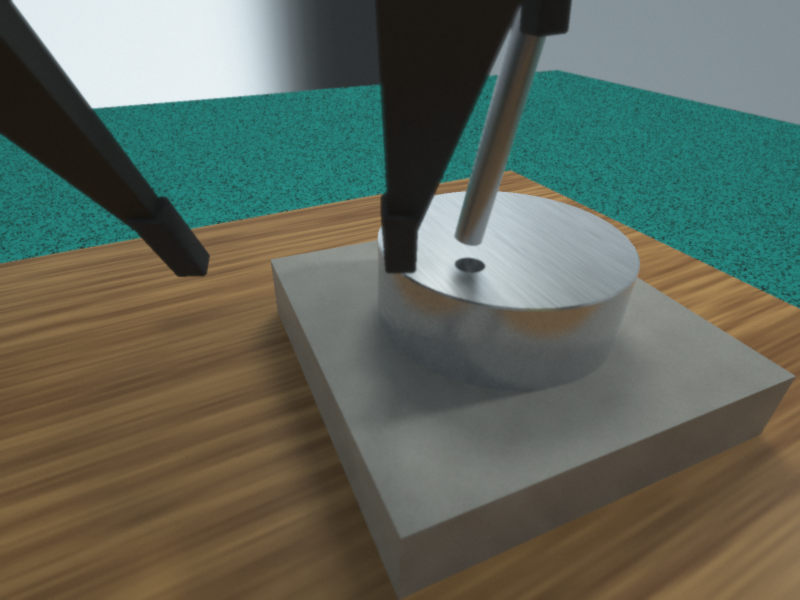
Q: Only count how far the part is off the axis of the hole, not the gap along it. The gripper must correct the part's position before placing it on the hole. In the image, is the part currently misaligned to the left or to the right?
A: To the left
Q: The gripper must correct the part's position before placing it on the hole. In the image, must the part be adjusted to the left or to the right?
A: To the right
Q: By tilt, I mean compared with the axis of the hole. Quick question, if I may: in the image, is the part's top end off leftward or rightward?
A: It is off 9° rightward.
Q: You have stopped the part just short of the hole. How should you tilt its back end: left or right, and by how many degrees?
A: Left, 9°
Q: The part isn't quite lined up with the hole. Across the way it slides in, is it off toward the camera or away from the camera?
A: away
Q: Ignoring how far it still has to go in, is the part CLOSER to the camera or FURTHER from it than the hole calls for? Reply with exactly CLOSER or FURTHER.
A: FURTHER
